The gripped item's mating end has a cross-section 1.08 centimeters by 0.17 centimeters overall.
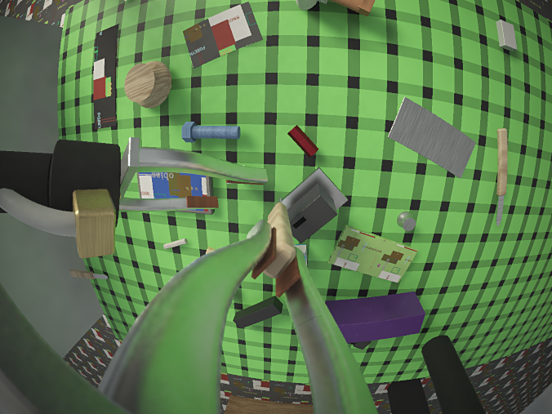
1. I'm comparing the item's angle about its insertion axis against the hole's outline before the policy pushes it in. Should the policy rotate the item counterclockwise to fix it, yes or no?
No.
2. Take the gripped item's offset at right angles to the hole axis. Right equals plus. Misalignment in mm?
-24.7 mm
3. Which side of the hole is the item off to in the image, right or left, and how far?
Left, 24.7 mm
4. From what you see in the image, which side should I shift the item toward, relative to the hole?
The right
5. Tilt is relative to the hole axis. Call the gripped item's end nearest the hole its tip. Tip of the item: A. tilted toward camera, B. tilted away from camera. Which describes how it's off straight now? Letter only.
B
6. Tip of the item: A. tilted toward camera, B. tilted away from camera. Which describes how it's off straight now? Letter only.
B
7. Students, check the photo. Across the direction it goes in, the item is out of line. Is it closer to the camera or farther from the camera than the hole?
Closer
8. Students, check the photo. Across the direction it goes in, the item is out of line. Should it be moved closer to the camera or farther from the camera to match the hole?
Farther
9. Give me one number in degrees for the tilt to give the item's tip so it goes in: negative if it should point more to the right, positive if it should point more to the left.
-5.5°
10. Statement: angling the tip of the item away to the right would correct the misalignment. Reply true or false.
true
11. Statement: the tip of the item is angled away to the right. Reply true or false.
false
